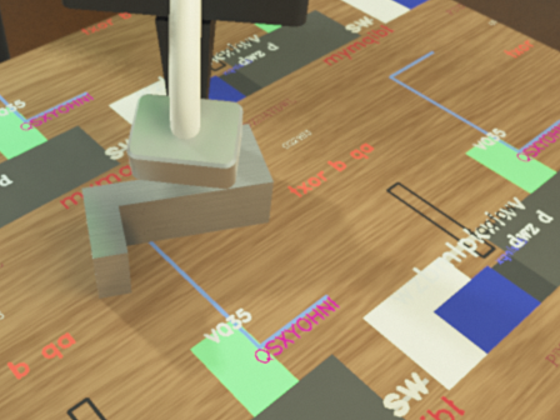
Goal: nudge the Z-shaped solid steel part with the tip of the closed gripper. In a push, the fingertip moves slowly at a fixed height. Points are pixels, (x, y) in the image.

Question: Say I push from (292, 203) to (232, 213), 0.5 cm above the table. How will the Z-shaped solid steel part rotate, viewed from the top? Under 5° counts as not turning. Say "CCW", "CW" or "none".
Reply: none
